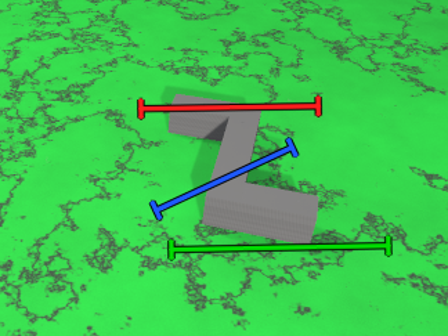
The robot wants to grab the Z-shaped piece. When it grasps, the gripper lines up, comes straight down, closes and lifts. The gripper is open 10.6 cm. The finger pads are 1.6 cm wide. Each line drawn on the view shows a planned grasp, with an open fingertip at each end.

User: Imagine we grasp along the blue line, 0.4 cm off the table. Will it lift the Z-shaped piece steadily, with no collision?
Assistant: Yes.
